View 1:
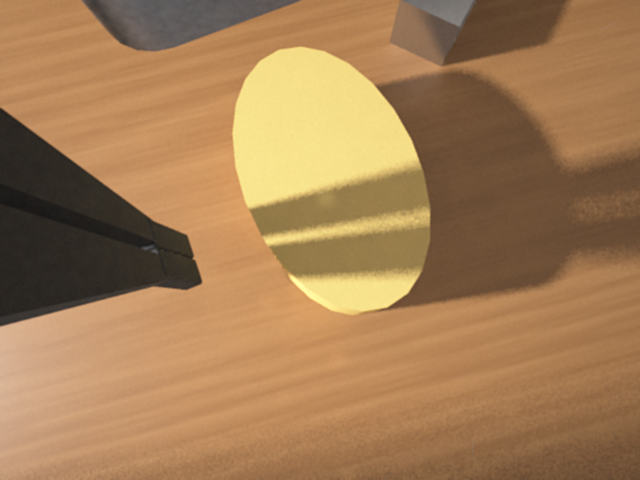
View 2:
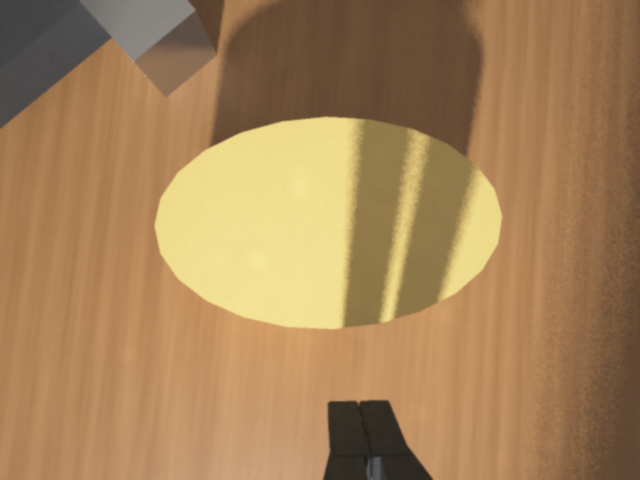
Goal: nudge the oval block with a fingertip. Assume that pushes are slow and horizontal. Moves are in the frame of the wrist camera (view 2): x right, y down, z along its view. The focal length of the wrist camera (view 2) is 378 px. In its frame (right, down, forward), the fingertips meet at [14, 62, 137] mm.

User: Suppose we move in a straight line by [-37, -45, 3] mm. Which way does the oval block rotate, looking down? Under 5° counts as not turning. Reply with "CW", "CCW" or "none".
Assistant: CW

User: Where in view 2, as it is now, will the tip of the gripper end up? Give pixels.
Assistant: [258, 285]

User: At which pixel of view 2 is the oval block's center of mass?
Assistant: [327, 227]

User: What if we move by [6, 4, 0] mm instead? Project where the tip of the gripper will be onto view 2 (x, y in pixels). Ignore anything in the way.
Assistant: [374, 421]

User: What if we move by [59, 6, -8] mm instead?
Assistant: [535, 438]

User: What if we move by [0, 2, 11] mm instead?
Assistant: [355, 402]

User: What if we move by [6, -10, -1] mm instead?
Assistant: [375, 383]

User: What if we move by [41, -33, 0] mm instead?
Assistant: [471, 319]

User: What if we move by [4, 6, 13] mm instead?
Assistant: [365, 412]
